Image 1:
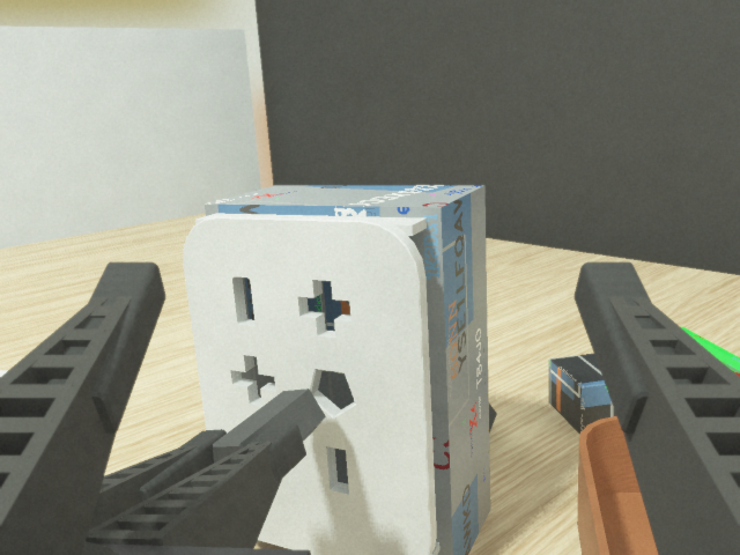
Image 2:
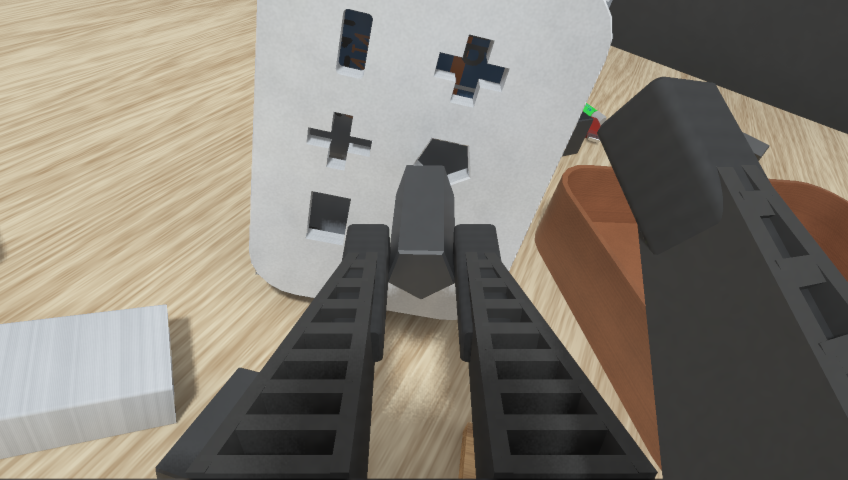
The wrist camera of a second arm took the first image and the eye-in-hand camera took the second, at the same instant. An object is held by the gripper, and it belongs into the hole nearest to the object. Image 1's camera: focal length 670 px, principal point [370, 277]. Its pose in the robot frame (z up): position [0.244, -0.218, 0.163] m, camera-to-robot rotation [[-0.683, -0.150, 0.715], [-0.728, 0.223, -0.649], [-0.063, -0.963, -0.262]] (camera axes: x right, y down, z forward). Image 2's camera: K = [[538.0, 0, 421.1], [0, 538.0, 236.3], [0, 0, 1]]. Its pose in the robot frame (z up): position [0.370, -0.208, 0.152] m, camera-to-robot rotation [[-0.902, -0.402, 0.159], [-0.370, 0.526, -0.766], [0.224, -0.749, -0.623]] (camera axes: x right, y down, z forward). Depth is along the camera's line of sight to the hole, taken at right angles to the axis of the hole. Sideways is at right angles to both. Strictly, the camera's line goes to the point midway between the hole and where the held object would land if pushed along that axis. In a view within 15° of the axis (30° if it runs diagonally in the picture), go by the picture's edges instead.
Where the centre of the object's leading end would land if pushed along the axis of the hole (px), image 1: [318, 396]
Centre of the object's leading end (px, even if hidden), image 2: [425, 185]
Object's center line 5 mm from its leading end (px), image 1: [294, 416]
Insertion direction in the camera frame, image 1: [0.43, -0.26, 0.86]
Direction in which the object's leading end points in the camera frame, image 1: [0.44, -0.27, 0.86]
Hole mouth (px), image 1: [331, 392]
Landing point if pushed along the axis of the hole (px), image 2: [425, 167]
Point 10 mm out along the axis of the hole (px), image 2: [444, 184]
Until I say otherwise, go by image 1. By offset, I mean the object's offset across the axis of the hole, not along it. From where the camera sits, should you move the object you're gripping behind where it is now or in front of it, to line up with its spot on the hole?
In front
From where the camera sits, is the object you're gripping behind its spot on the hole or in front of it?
Behind
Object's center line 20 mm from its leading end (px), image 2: [422, 232]
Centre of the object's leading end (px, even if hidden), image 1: [303, 409]
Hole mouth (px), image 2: [443, 164]
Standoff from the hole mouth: 9 mm
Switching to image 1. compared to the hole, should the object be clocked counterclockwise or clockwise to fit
clockwise
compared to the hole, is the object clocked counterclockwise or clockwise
counterclockwise
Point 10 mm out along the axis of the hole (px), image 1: [315, 406]
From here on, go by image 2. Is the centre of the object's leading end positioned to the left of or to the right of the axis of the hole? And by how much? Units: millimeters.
5 mm left
